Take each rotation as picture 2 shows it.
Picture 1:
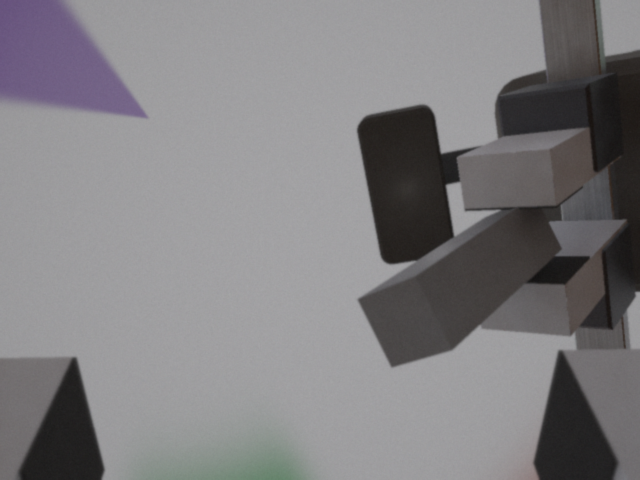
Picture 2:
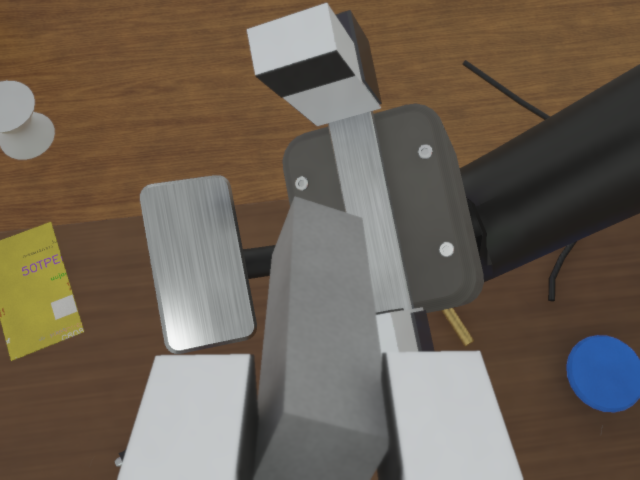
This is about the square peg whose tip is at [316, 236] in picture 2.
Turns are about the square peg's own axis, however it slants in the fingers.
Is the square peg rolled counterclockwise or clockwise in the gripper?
clockwise
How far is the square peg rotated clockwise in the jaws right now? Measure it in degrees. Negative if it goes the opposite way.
20.4
